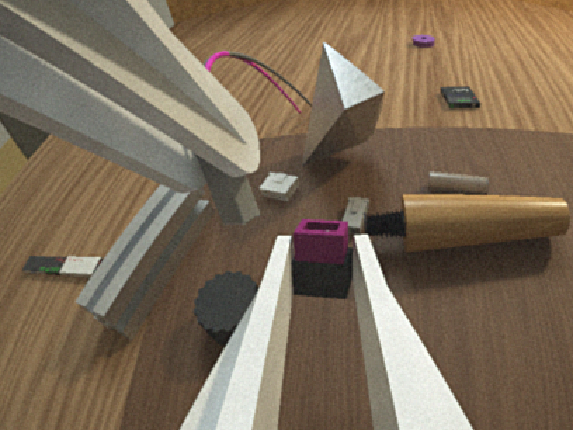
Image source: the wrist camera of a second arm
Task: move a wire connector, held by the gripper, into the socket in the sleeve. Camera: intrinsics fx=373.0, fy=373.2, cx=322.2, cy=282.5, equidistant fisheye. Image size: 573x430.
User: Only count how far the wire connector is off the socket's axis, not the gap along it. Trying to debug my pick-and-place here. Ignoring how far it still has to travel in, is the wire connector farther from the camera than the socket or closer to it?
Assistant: Closer
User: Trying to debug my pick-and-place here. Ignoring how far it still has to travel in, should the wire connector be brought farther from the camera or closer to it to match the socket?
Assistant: Farther
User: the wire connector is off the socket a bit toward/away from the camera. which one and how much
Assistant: toward, 12 mm
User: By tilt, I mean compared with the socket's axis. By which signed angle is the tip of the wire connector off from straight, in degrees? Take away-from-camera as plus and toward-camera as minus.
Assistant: -4°
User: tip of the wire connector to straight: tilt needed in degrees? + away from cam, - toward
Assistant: +4°
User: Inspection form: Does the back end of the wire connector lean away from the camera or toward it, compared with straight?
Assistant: The back end leans 4° away from the camera.
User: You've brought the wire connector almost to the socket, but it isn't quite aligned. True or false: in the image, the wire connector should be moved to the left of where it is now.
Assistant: False
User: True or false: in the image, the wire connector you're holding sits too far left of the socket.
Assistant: True
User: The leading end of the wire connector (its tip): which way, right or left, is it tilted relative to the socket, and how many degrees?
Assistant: Right, 14°
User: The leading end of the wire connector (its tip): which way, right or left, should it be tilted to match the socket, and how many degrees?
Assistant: Left, 14°
